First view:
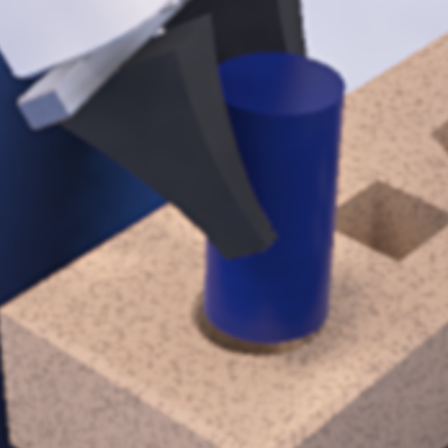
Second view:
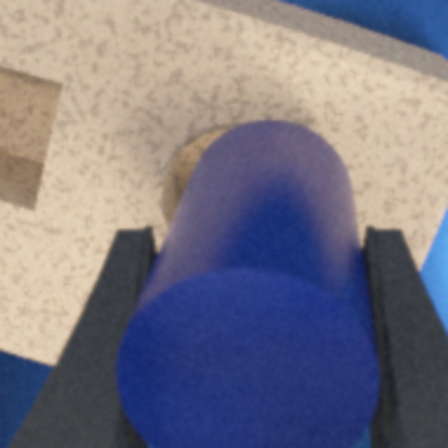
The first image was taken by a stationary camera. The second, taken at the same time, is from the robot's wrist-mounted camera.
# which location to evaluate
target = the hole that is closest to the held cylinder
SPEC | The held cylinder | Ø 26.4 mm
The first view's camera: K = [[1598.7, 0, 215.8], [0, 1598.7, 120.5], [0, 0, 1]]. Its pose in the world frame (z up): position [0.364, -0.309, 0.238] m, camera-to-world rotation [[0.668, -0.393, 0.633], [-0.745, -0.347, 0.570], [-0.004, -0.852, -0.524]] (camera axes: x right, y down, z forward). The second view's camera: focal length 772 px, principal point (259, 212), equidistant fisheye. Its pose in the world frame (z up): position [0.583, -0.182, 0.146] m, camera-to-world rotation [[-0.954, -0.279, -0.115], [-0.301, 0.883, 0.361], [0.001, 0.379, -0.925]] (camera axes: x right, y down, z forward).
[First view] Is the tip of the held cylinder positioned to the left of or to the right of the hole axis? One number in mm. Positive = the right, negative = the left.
+1.5

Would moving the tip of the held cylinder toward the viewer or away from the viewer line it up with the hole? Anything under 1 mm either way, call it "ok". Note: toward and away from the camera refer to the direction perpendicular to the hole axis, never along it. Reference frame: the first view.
away

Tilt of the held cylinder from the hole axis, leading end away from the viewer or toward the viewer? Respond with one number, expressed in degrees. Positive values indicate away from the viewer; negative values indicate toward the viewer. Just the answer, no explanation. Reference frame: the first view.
-3

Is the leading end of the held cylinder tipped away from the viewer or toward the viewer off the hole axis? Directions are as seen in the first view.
toward

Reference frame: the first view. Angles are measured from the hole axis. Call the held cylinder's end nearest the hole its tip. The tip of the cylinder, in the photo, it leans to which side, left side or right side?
left

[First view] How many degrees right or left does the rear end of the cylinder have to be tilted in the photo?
2° left.
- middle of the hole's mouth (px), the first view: (259, 312)
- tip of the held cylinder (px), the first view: (266, 305)
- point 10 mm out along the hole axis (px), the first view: (259, 274)
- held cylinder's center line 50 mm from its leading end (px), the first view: (277, 93)
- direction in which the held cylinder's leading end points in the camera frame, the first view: [-0.03, 0.88, 0.48]
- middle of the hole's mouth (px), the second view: (239, 205)
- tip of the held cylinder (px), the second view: (270, 198)
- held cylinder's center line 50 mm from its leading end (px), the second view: (248, 373)
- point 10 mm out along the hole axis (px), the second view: (238, 228)
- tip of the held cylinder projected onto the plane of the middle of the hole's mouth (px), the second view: (270, 184)
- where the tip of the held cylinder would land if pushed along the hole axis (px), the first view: (266, 330)

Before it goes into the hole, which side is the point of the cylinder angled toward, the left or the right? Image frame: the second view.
It's angled toward the right.

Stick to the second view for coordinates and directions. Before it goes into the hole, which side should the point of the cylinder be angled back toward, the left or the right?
It should be angled back toward the left.
